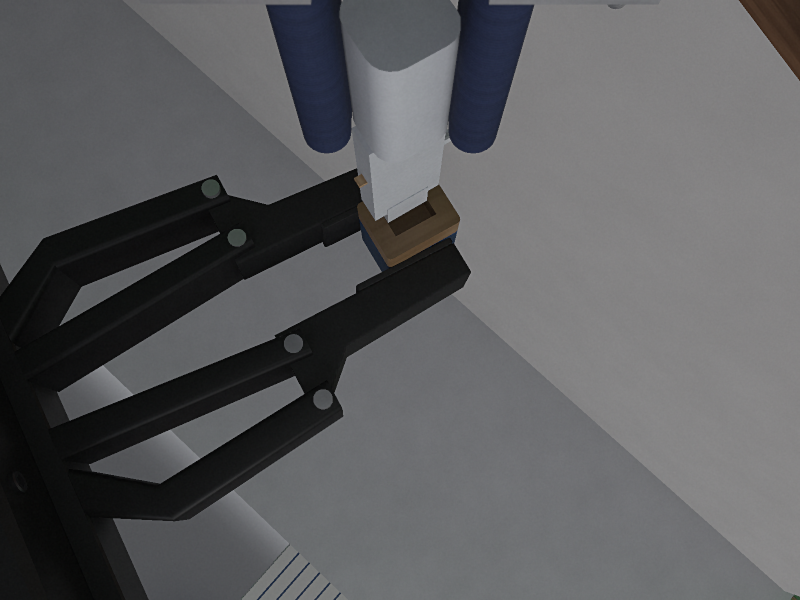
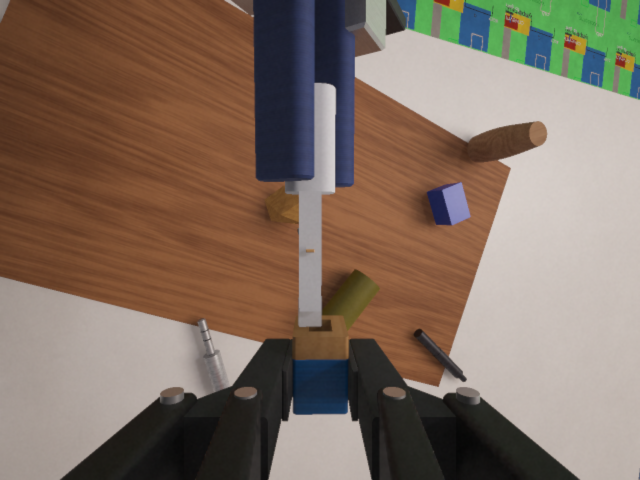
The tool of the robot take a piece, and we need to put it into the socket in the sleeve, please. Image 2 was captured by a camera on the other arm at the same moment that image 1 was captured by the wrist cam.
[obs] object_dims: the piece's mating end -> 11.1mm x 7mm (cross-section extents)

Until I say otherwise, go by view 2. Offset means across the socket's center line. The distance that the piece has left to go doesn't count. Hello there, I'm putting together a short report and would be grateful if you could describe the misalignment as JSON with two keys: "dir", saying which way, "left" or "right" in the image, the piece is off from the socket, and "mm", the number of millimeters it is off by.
{"dir": "left", "mm": 3}
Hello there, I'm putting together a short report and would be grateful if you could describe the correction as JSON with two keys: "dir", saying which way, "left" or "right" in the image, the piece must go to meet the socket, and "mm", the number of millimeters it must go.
{"dir": "right", "mm": 3}
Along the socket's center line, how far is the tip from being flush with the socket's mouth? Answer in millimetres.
2 mm
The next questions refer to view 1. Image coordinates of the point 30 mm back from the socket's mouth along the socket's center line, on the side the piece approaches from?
(410, 160)
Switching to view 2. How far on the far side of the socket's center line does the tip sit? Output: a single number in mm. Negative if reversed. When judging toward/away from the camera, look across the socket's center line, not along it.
-1
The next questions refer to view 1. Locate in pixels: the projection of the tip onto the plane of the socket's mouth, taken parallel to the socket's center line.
(400, 203)
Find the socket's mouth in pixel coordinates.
(408, 212)
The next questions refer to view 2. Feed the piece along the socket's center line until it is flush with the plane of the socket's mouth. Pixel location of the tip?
(310, 325)
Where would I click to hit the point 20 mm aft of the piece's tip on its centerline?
(309, 259)
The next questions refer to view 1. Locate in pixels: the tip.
(400, 201)
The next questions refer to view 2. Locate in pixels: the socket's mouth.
(320, 325)
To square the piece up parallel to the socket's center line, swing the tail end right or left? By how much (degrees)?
0.0 degrees
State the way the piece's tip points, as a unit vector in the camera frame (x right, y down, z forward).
[0.00, 1.00, 0.08]
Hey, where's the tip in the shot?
(310, 321)
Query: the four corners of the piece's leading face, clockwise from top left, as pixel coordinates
(300, 316), (319, 315), (321, 326), (299, 326)
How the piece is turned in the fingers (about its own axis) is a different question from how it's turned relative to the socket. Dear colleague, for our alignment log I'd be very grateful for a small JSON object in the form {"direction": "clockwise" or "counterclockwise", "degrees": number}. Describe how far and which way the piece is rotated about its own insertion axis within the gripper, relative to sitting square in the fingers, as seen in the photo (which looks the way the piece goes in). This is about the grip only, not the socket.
{"direction": "counterclockwise", "degrees": 31.4}
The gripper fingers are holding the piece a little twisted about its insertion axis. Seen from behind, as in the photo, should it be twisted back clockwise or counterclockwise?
Clockwise
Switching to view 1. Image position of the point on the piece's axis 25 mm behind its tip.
(400, 156)
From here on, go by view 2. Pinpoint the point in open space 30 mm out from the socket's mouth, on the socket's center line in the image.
(320, 232)
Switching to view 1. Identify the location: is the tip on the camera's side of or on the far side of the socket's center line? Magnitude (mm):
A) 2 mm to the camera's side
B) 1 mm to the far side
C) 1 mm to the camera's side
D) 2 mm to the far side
D
